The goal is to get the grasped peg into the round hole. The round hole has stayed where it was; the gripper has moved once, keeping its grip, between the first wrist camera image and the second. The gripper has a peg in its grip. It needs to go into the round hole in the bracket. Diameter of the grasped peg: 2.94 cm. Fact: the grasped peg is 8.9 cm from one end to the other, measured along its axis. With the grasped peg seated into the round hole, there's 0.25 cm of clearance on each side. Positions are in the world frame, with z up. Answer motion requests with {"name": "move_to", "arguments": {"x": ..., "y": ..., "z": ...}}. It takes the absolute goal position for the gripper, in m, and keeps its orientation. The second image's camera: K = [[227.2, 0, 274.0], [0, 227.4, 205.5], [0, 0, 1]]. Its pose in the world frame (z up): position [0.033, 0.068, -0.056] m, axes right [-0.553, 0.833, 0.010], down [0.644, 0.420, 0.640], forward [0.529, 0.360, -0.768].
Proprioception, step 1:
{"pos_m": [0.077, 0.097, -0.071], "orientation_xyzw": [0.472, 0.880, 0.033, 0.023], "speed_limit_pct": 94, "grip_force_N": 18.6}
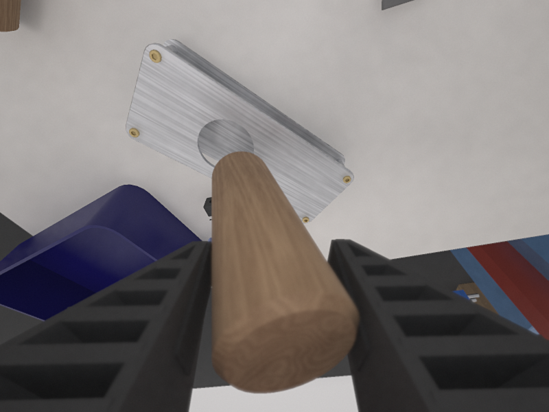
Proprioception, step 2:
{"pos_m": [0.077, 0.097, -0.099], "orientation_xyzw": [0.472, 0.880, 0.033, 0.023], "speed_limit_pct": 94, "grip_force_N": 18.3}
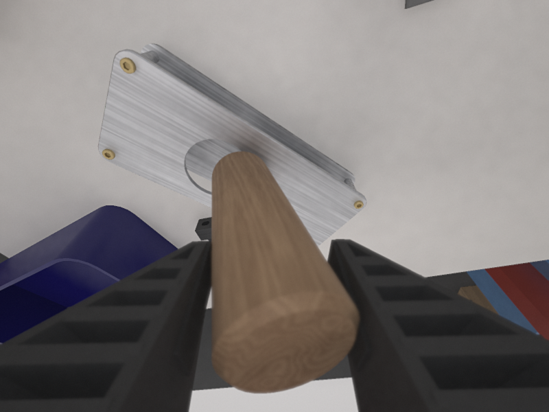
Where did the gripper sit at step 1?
[0.077, 0.097, -0.071]
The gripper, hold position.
{"name": "move_to", "arguments": {"x": 0.077, "y": 0.097, "z": -0.099}}
